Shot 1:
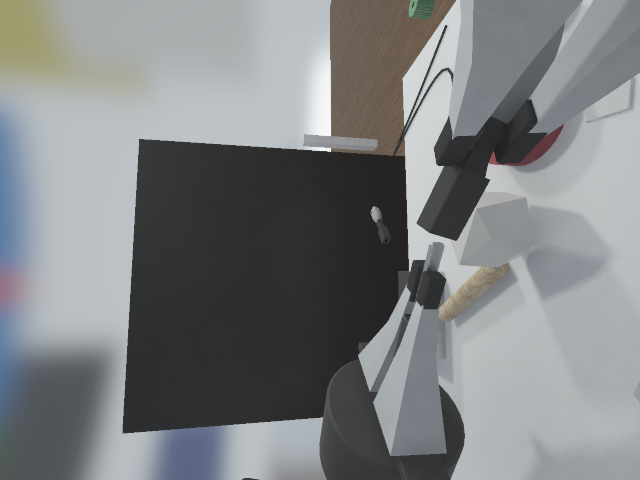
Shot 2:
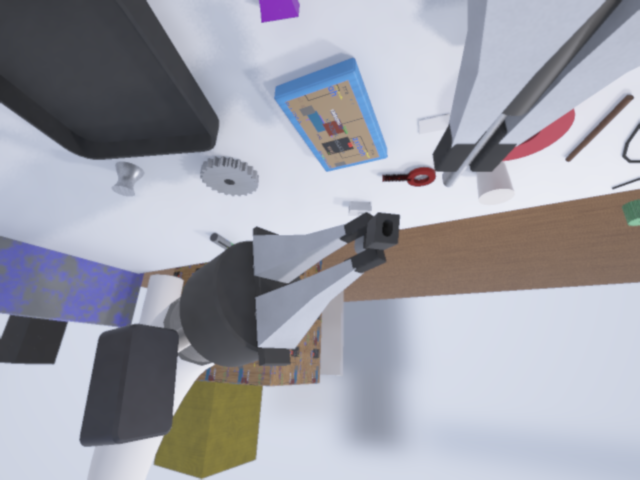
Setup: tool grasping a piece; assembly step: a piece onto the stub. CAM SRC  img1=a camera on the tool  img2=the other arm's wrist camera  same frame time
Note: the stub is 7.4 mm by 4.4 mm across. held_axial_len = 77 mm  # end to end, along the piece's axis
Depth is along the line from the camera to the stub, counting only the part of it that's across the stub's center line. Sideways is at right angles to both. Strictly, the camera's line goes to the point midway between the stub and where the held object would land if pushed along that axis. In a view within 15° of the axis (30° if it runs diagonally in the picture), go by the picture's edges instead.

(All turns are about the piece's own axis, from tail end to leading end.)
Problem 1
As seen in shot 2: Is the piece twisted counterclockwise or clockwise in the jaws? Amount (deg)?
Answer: Clockwise, 15 deg
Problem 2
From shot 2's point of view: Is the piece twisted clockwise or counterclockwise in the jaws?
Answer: Clockwise
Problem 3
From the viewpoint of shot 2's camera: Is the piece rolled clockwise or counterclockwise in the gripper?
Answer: Clockwise
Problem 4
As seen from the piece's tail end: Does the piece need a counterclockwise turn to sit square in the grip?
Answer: No
